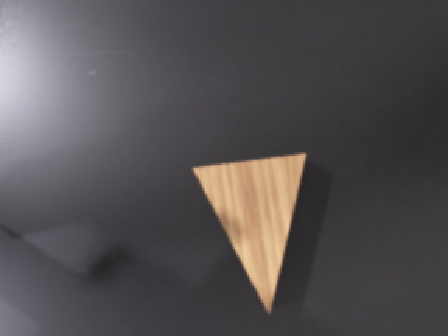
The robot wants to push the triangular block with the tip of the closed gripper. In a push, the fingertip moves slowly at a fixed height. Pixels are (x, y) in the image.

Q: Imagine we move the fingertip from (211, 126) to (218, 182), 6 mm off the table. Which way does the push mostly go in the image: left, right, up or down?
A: down

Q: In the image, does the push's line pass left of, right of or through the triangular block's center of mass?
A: Left of it

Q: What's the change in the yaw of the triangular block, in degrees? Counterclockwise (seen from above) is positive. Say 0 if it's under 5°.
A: 31
